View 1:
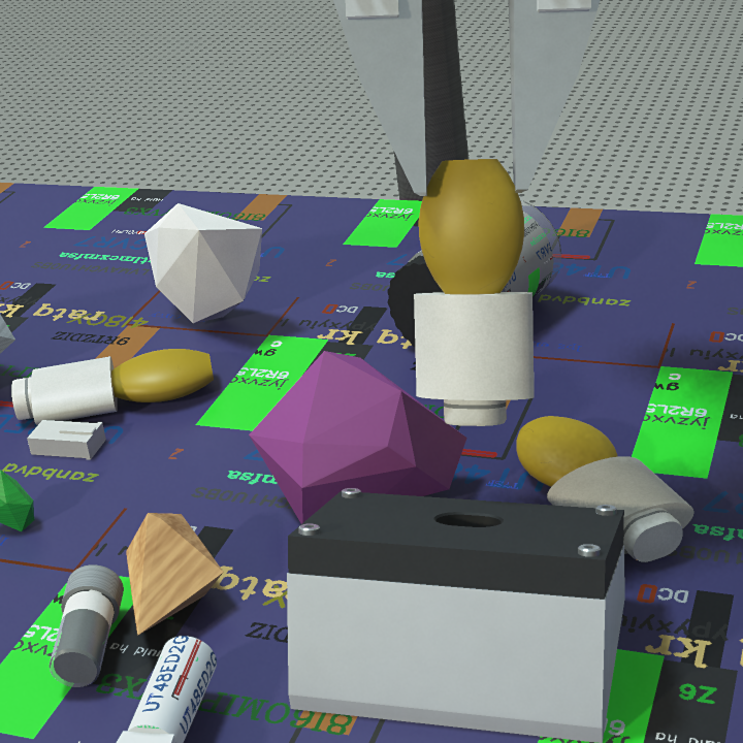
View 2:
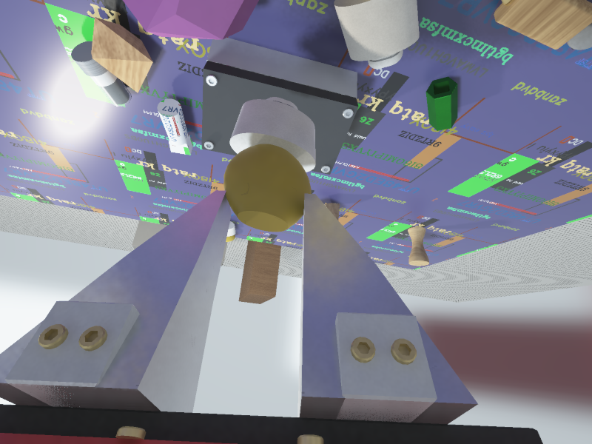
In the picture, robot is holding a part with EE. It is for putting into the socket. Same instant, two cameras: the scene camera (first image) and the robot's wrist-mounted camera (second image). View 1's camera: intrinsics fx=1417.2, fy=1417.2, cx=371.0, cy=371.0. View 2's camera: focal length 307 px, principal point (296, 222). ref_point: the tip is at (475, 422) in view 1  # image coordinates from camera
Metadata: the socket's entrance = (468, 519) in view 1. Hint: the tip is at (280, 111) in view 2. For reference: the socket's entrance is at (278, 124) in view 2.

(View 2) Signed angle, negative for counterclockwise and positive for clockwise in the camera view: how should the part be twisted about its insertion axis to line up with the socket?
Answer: -4°

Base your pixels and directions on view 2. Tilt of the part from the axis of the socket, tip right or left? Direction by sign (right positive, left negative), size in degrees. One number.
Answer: +2

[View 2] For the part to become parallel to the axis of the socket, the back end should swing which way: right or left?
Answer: right

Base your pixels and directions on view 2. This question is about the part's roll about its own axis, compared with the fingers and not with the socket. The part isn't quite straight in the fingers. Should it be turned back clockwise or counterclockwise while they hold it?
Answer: It should be turned back counterclockwise, 17 degrees.

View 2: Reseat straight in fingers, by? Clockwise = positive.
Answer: -17°

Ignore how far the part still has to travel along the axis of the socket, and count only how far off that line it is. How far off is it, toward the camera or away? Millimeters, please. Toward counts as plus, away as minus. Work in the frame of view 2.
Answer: +24.6 mm

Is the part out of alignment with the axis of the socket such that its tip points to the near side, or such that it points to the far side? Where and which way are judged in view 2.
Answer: far side

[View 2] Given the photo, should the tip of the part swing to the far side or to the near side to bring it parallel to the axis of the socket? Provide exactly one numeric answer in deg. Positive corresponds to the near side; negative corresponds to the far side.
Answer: +3
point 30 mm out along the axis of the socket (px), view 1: (469, 431)
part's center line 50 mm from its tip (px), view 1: (472, 278)
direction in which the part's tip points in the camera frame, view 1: [0.03, 0.99, 0.11]
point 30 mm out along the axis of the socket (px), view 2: (276, 149)
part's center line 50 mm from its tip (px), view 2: (272, 160)
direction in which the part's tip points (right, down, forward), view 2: [0.03, -0.71, 0.71]
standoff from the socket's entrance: 28.0 mm
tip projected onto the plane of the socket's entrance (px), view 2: (282, 89)
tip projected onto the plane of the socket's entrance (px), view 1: (474, 500)

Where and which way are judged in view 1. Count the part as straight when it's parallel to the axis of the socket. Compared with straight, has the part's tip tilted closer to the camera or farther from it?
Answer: Closer to the camera.

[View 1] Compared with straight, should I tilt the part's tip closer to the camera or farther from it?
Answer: Farther from the camera.
